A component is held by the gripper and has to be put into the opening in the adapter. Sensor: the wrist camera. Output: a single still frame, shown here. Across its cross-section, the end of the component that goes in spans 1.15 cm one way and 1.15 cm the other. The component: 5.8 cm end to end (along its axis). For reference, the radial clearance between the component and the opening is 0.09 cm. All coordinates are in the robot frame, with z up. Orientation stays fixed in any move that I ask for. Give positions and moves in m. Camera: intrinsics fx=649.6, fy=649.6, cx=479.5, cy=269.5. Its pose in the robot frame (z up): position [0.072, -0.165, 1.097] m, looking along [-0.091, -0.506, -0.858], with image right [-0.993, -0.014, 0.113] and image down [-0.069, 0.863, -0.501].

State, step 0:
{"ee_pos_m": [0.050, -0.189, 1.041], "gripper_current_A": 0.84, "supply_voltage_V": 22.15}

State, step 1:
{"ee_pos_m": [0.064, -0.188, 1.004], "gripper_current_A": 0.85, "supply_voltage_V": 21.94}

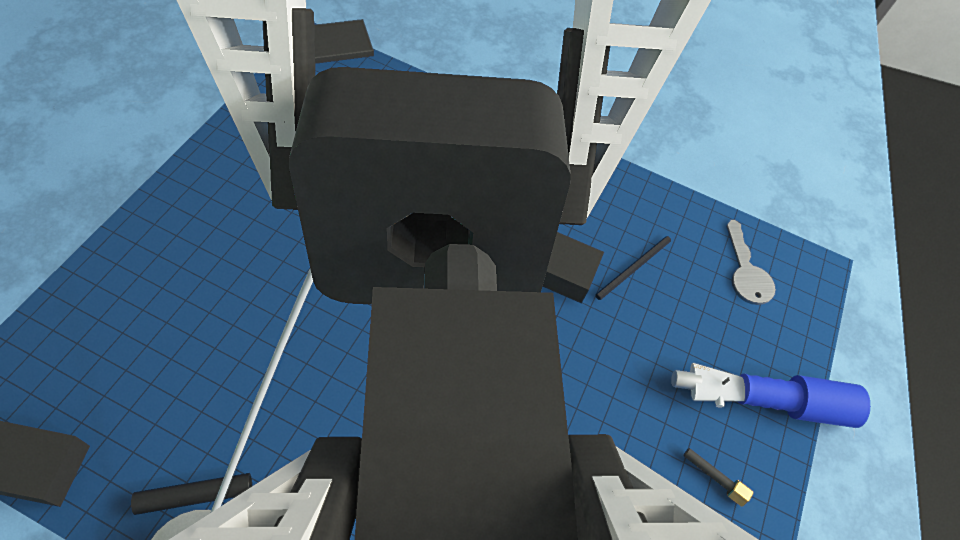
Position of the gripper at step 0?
[0.050, -0.189, 1.041]
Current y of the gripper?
-0.188 m
